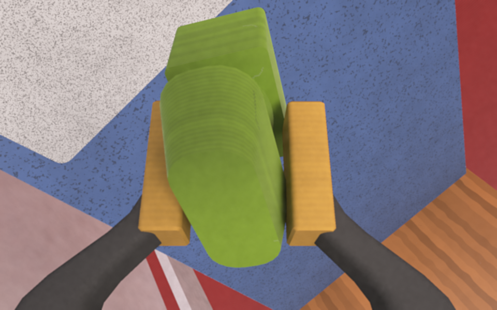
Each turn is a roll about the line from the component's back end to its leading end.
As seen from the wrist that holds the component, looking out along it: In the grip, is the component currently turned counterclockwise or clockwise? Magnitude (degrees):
15 degrees counterclockwise

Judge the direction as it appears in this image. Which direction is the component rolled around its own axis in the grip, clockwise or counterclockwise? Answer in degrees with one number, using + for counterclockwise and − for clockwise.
15
